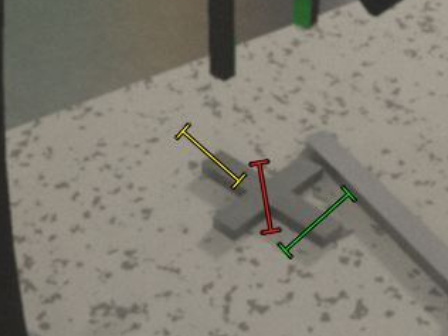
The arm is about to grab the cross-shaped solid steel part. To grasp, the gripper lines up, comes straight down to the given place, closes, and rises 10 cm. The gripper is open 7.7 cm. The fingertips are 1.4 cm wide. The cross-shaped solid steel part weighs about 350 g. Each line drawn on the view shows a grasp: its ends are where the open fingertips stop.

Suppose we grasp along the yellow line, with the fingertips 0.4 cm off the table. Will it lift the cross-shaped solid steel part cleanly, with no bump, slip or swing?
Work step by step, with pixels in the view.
Open fingertips: [182, 131] and [238, 180]
Way in: a finger hits the cross-shaped solid steel part at [247, 171].
Answer: No.
